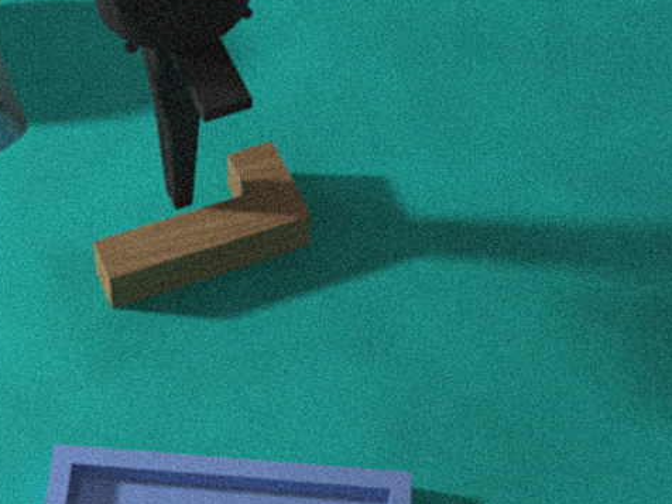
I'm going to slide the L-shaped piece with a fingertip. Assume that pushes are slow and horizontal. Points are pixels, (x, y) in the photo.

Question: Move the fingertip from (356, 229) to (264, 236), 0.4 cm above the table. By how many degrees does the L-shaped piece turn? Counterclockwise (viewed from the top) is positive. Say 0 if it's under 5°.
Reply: 0

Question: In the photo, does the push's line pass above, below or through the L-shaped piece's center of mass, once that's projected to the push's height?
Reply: Through it

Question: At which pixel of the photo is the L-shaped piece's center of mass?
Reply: (214, 231)

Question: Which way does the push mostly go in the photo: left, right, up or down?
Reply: left
